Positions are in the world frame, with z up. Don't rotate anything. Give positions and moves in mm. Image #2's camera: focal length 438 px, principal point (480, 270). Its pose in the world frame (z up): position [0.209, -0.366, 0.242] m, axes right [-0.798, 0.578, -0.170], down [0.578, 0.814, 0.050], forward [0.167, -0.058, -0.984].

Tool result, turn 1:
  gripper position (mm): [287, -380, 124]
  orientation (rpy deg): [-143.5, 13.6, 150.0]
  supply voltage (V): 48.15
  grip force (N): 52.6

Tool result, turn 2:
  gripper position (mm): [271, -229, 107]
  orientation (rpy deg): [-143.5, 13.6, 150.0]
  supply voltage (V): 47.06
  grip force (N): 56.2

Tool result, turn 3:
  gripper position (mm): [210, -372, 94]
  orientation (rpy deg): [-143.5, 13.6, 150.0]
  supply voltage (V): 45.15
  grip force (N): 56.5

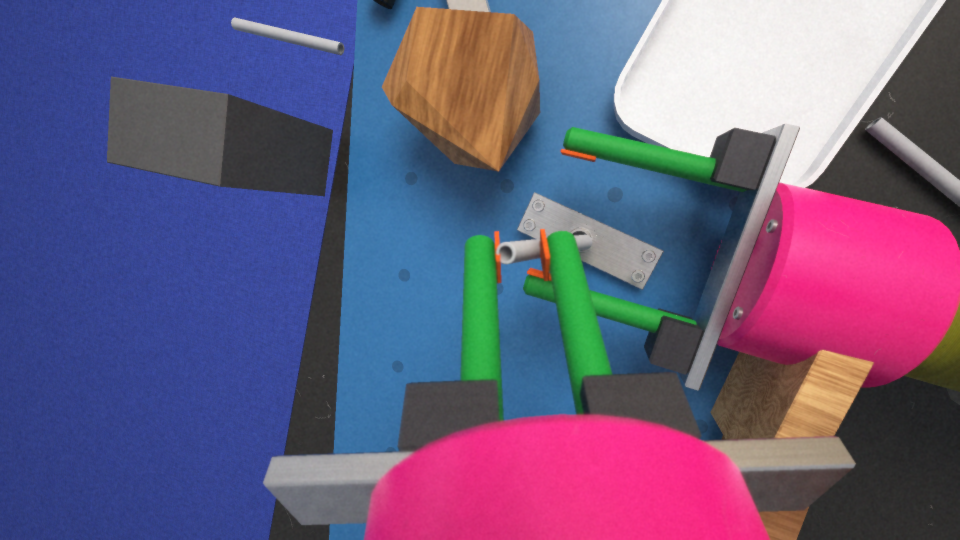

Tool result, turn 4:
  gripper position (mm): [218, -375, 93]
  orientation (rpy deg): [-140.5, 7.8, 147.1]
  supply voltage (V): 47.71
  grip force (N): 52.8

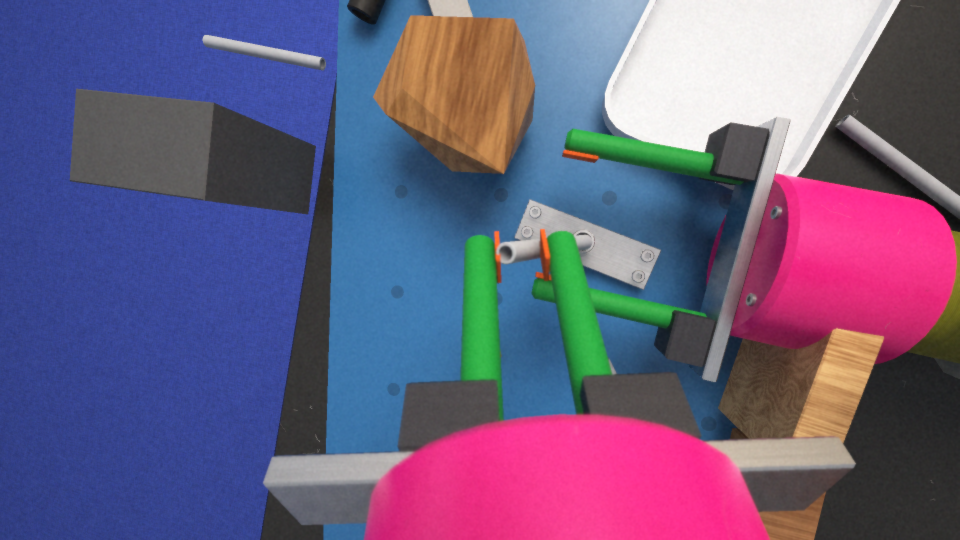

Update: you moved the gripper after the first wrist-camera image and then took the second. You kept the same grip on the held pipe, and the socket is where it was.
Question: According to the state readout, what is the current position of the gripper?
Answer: [218, -375, 93]
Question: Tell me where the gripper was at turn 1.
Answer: [287, -380, 124]
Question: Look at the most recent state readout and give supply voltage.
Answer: 47.71 V
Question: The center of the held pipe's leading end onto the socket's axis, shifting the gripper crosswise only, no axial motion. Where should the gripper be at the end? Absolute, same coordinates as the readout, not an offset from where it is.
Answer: [218, -376, 93]
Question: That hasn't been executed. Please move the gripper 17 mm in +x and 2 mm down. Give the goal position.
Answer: [235, -375, 91]
